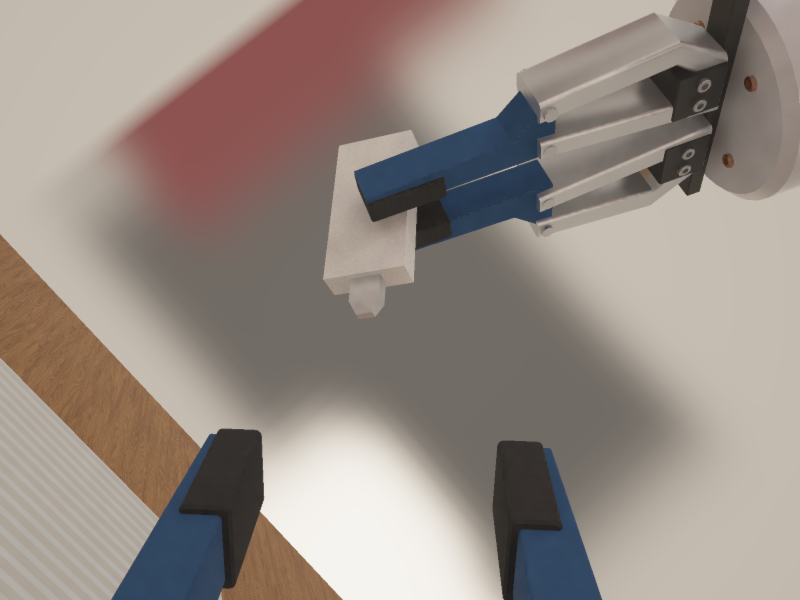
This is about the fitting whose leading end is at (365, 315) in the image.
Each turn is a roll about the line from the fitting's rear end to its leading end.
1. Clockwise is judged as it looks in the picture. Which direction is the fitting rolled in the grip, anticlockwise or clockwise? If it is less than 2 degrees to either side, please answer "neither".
anticlockwise
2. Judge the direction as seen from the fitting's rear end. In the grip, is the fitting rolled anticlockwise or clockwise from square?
clockwise
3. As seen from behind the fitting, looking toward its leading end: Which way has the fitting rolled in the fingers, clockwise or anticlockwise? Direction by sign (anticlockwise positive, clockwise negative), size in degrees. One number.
-12
